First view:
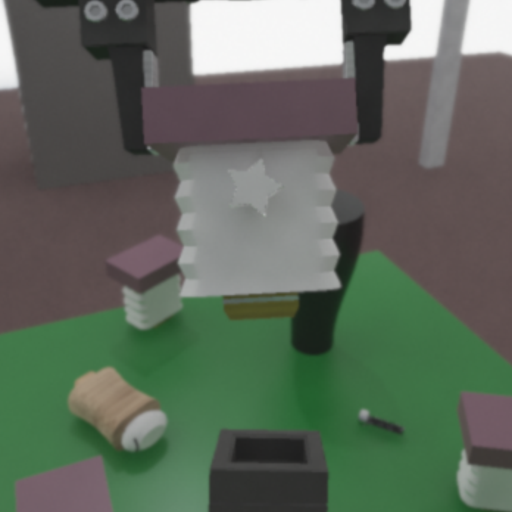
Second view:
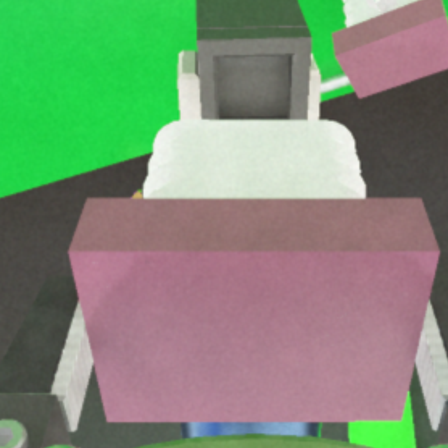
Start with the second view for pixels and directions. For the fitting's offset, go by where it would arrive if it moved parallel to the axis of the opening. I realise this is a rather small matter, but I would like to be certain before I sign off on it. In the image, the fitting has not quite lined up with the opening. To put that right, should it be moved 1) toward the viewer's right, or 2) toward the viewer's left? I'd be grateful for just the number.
1
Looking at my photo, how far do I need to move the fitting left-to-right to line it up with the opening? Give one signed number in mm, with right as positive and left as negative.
+2.6 mm
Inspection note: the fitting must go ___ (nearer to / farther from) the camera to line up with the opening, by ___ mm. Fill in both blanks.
Farther from, 1.4 mm
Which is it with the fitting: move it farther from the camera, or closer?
Move it farther from the camera, 1.4 mm.
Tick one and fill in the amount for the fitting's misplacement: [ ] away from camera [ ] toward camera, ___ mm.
Toward camera, 1.4 mm
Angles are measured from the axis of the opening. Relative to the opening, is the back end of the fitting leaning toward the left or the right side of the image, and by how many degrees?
Toward the left side, 4 degrees
